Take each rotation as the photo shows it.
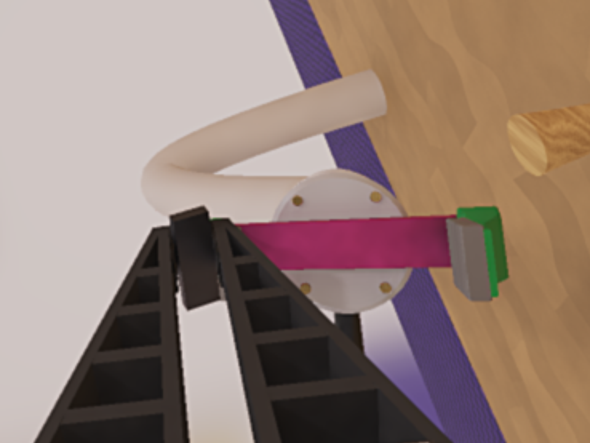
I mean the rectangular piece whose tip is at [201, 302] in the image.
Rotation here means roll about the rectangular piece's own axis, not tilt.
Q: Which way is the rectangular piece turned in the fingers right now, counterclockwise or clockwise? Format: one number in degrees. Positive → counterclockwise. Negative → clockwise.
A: 18
